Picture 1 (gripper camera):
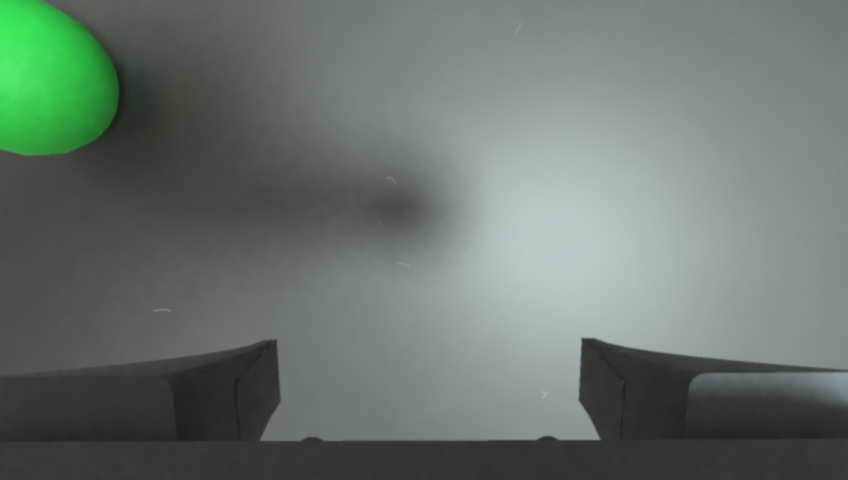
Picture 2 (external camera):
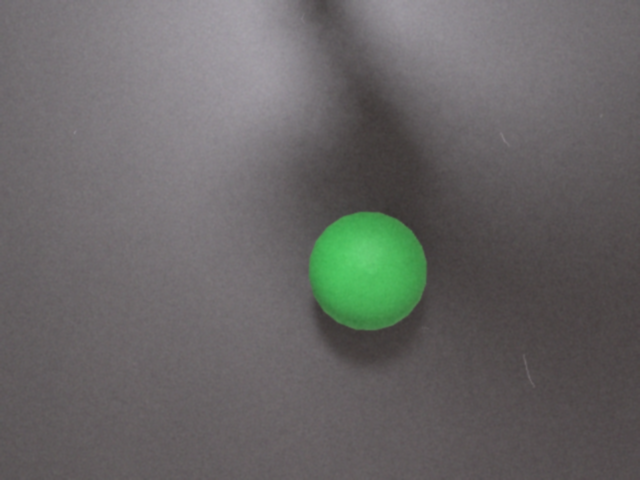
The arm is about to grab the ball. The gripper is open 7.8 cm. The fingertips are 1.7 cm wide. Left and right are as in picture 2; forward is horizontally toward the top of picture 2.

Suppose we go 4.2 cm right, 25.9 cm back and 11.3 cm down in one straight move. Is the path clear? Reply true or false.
false
